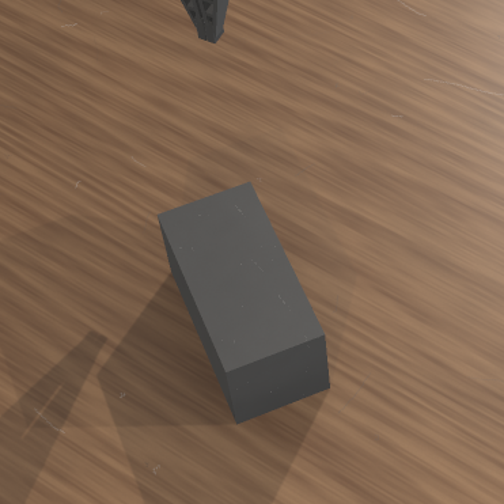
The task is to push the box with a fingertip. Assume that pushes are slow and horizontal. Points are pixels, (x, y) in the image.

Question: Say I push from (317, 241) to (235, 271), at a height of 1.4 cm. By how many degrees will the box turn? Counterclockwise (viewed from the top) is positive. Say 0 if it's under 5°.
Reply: 28
